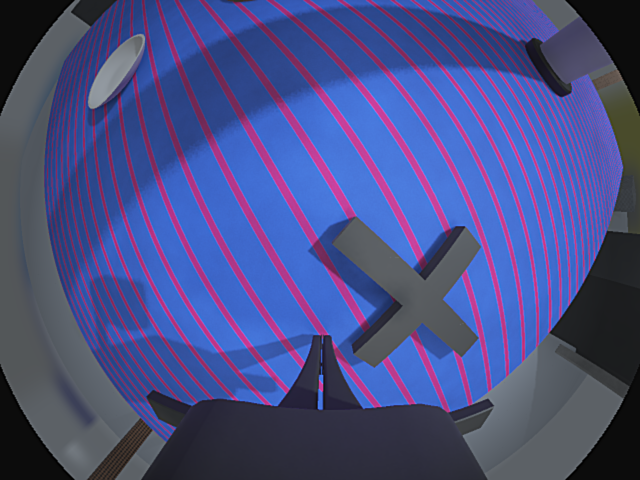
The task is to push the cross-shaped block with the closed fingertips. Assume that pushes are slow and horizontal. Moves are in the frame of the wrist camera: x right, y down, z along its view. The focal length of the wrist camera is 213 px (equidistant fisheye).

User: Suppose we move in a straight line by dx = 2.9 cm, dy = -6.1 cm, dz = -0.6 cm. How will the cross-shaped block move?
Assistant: It slides, and turns clockwise by about 20° (seen from above).

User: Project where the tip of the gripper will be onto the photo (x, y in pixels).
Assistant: [373, 239]

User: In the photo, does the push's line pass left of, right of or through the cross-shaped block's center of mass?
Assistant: Left of it
